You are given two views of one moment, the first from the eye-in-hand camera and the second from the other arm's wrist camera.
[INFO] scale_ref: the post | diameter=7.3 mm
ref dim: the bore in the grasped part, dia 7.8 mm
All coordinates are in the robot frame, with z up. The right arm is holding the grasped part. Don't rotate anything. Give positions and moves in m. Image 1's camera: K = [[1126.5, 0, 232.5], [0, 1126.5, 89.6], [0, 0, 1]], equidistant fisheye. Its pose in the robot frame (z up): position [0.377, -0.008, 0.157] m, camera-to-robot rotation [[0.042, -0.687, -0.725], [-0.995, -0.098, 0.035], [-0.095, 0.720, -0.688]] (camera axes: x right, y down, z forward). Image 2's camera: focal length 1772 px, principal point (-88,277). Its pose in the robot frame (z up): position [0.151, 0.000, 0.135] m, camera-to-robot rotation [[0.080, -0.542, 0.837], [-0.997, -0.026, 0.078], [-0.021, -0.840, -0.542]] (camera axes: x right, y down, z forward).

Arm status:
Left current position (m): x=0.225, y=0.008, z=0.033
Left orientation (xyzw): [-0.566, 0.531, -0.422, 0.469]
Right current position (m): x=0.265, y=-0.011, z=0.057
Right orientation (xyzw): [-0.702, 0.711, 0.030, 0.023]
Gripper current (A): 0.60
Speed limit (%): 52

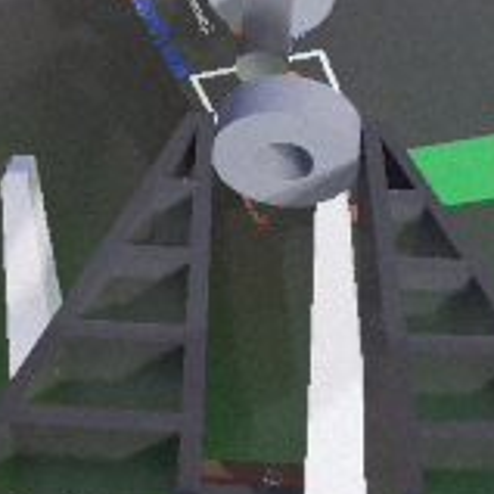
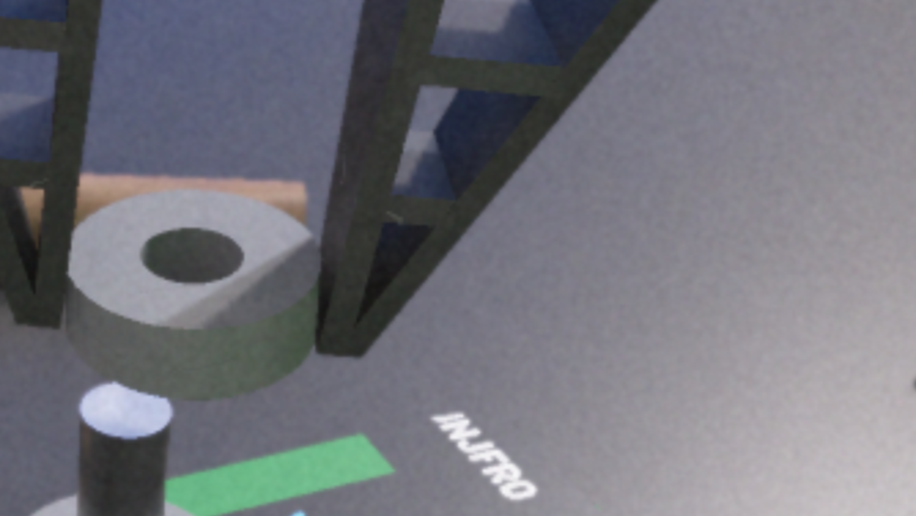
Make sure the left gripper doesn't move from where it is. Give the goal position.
x=0.225, y=0.008, z=0.033
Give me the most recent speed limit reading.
52%
